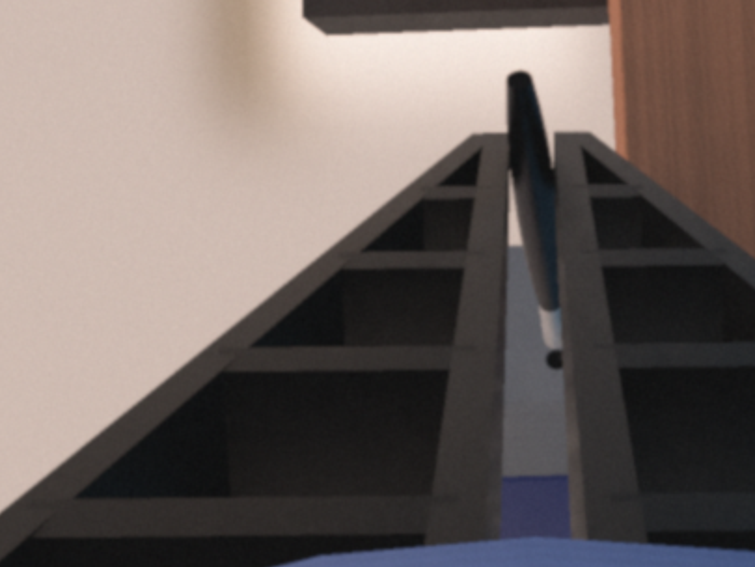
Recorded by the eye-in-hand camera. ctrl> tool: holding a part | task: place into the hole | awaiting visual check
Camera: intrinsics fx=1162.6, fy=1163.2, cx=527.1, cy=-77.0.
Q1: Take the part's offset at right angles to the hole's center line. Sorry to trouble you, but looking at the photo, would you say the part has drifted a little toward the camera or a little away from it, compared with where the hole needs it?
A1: toward

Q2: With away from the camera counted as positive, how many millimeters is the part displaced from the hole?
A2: -10.4 mm

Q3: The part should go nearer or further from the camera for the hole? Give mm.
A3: Further, 10.4 mm.

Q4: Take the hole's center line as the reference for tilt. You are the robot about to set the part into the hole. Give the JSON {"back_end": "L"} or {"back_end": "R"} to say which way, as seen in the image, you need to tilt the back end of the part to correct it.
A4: {"back_end": "R"}

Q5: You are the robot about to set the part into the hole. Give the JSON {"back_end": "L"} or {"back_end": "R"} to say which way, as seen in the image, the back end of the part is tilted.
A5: {"back_end": "L"}
